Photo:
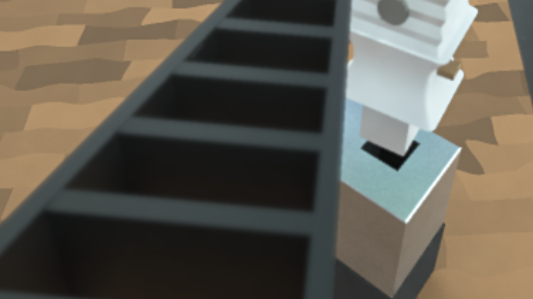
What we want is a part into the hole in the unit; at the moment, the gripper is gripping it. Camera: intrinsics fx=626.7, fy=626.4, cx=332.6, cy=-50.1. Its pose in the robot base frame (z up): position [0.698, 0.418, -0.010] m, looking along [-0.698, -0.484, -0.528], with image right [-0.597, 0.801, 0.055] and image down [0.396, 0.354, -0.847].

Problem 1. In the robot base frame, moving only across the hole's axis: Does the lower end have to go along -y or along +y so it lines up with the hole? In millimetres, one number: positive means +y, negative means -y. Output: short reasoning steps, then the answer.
Move right ≈ 0.5 mm, along [-0.43, 0.90, 0.00]
Move farther from the camera ≈ 15.3 mm, along [-0.90, -0.43, 0.00]
y: 0.5 × 0.9 + 15.3 × -0.43 = -6.1 mm
So: -6.1
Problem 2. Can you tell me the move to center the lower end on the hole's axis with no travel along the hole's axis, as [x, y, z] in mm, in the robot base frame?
[-14.0, -6.2, 0.0]
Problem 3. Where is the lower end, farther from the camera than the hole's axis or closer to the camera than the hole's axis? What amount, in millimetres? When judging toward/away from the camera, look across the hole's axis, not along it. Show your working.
Lower end at (390, 131), hole at (390, 145)
Gap along the axis ≈ 22.3 mm
Pushed straight in, it lands at (381, 190)
Its miss has a component of 45.3 px closer to the camera
Scale that way ≈ 2.97 px/mm
Offset = 45.3 / 2.97 = 15.3 mm
So: closer, 15.3 mm
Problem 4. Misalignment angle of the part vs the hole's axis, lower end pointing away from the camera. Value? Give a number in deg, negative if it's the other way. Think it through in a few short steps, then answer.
If it were straight, the part would be seen about 43° from end-on
It's seen about 45° from end-on
Its rear end leans 45 - 43 = 2° farther from the camera, so its lower end points closer to the camera
So: -2
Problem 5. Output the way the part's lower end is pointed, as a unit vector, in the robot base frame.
[0.03, 0.01, -1.00]
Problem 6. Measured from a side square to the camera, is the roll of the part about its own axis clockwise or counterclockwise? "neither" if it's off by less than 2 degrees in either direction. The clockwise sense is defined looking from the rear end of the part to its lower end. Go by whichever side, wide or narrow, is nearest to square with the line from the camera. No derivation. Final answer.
clockwise
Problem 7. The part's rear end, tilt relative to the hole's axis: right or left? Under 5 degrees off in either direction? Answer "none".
none
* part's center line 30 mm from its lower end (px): (405, 33)
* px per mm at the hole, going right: 3.6
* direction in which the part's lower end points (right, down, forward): [-0.07, 0.87, 0.50]
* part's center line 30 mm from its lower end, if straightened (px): (404, 36)
